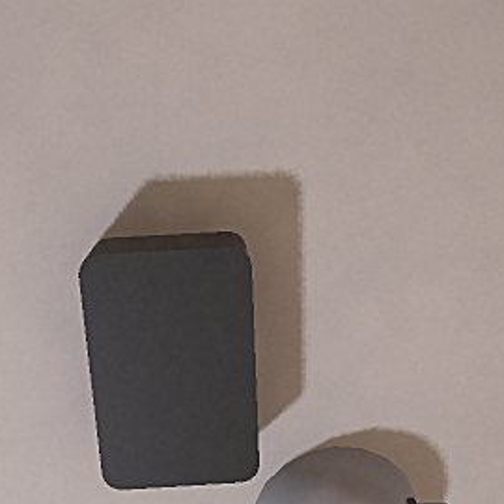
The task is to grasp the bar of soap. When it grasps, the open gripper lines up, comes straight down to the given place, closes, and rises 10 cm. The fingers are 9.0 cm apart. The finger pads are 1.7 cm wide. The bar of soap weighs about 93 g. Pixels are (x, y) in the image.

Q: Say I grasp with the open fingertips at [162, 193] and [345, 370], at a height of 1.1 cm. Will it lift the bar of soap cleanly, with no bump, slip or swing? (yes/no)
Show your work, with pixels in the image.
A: Way in: clear.
The fingers overlap it by 1.4 cm from their tips.
They meet a corner or a slope.
That's too steep for friction to hold.
Answer: no
